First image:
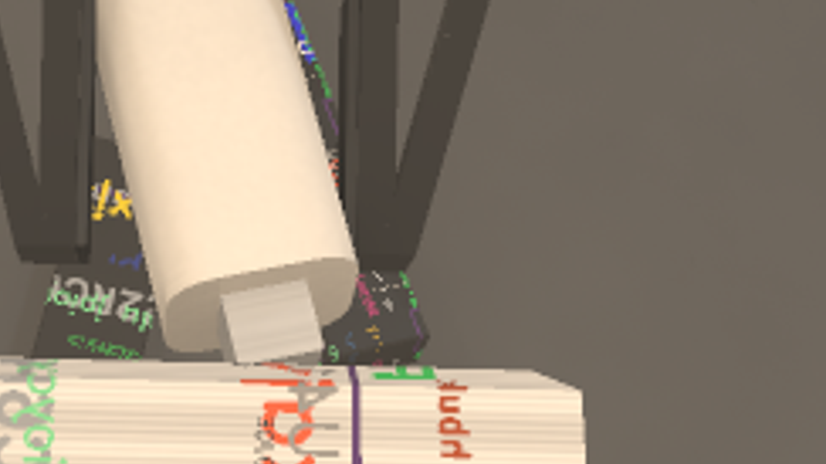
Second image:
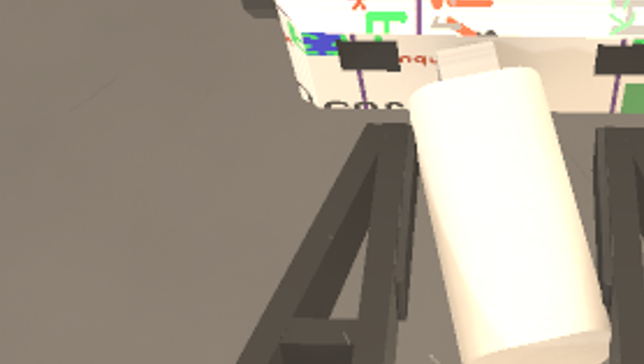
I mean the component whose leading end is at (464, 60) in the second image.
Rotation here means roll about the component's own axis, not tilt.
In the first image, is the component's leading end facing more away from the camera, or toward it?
Toward

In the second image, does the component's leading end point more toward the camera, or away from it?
Away
